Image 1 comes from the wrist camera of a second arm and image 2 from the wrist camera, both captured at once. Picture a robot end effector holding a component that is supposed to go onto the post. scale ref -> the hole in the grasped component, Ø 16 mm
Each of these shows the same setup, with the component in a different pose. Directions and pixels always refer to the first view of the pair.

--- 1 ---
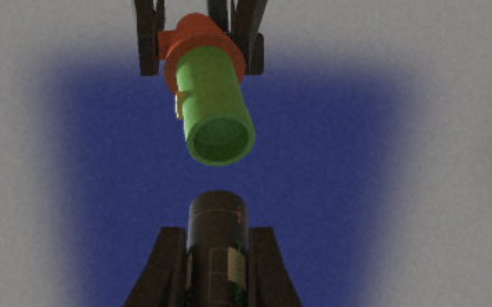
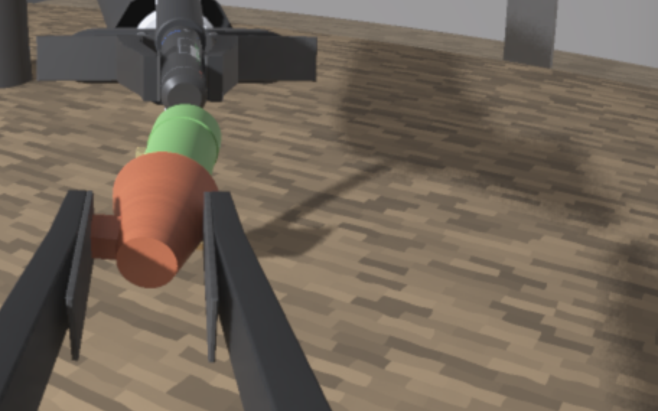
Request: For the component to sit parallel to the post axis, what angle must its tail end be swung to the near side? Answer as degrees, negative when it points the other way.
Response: +1
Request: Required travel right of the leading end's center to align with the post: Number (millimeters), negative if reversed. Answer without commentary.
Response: -0.1
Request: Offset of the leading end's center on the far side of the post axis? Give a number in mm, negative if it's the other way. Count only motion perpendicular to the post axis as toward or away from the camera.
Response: -0.1
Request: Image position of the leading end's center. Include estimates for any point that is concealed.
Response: (221, 140)

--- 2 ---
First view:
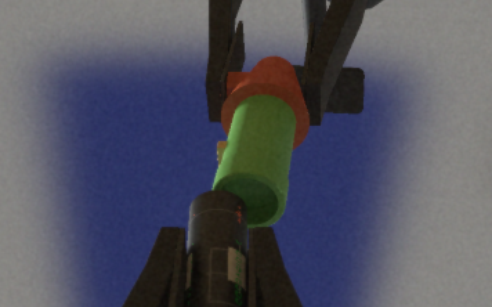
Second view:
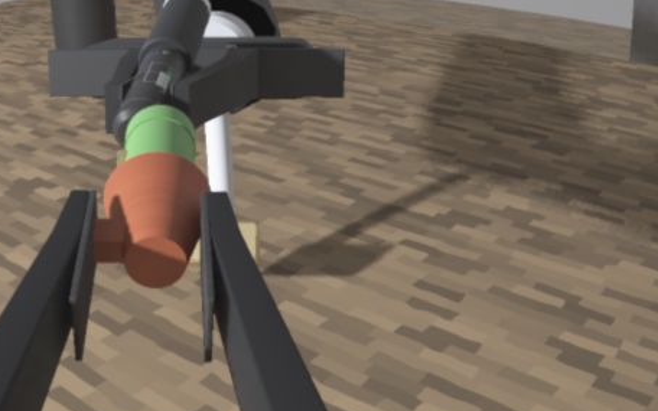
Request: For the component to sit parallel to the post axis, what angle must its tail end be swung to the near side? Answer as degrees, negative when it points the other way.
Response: +2
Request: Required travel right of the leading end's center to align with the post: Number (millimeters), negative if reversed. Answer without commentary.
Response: -7.6
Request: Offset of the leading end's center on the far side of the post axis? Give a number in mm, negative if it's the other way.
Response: 0.0
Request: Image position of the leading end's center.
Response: (247, 202)

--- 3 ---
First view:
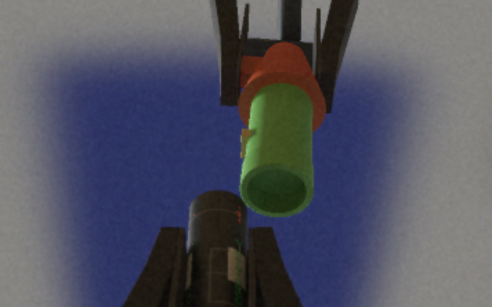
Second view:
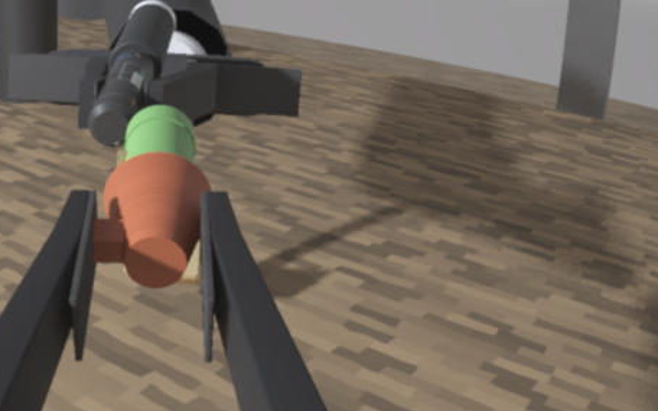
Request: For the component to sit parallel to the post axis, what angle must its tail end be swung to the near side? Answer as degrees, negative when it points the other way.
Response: -1
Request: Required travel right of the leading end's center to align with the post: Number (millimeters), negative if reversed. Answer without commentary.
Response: -15.3
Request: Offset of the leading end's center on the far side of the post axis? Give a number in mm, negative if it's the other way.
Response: +1.3
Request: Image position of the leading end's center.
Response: (276, 191)
